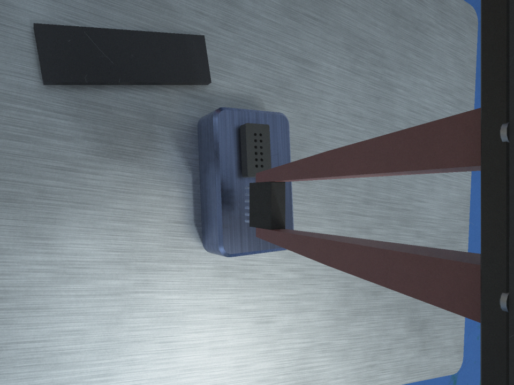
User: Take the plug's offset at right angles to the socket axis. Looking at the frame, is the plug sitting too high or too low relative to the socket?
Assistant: Too low

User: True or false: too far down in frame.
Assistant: True

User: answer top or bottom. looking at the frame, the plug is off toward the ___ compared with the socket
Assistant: bottom

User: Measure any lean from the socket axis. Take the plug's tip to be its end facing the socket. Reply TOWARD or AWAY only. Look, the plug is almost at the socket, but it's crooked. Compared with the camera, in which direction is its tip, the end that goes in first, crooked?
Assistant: AWAY

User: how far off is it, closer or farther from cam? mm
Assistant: closer, 13.6 mm
